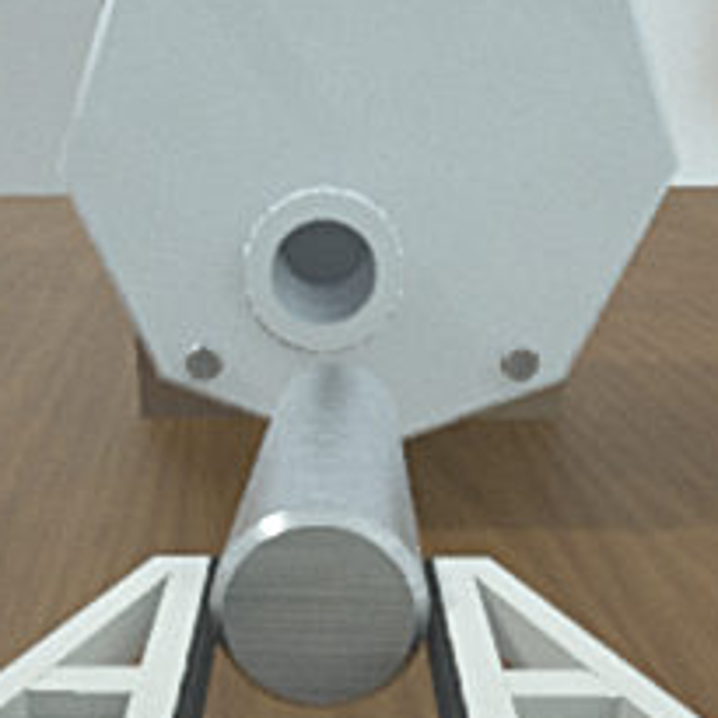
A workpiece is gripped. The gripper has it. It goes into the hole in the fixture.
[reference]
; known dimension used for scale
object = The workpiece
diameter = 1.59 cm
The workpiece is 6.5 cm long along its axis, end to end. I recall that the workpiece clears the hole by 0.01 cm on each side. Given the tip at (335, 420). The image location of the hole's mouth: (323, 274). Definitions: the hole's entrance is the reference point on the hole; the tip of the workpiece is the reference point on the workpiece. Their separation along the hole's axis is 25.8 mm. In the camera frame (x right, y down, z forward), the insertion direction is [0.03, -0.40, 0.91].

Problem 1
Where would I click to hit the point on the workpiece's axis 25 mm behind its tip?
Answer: (331, 470)

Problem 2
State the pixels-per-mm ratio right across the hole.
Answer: 6.6

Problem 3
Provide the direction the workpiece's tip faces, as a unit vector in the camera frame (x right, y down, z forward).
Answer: [0.06, -0.30, 0.95]

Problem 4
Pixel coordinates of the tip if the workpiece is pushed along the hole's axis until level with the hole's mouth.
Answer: (333, 366)

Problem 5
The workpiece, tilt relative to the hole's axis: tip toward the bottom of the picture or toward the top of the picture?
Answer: Down

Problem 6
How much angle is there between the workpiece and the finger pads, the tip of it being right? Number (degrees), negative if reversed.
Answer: +2

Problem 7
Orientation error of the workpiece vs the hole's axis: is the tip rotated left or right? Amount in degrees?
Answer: 2 degrees right

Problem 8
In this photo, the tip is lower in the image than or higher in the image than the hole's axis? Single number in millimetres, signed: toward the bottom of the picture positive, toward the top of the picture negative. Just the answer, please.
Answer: +14
